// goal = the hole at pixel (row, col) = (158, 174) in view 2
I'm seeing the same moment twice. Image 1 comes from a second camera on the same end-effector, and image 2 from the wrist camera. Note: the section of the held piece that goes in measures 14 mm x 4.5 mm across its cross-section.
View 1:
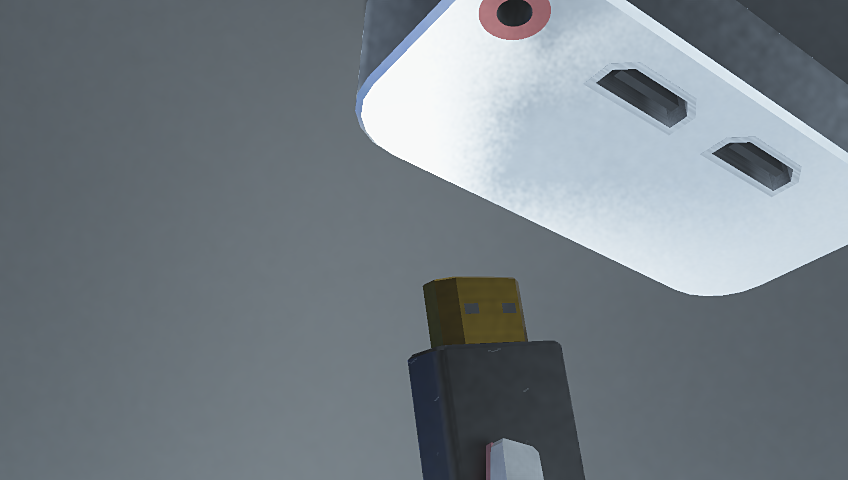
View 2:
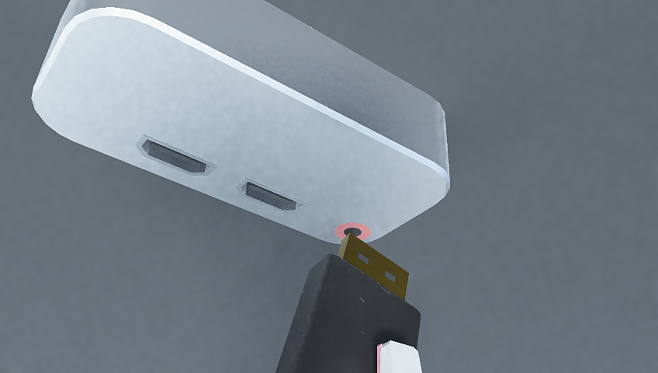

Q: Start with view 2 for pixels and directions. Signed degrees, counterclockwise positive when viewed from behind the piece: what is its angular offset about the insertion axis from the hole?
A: +3
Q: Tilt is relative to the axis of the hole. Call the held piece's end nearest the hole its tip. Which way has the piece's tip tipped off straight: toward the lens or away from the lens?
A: Away from the lens, by 18°.
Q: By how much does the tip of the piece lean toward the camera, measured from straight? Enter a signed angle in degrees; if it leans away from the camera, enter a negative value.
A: -18°
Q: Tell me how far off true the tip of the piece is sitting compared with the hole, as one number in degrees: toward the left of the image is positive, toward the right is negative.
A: -12°
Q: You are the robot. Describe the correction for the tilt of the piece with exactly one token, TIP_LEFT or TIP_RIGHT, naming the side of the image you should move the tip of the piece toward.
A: TIP_LEFT
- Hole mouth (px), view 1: (757, 164)
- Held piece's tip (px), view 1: (475, 280)
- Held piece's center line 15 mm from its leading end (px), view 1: (493, 394)
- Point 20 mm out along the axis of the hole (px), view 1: (786, 281)
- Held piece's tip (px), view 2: (372, 258)
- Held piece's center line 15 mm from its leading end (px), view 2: (359, 317)
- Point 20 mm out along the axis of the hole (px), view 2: (156, 242)
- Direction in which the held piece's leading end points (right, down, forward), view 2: [0.21, -0.58, 0.79]
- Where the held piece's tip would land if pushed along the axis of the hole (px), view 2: (373, 166)
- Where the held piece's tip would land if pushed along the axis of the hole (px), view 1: (474, 155)
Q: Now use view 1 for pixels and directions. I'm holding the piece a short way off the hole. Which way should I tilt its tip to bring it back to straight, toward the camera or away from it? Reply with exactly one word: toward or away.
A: away
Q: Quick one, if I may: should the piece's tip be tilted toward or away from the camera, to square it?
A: Away
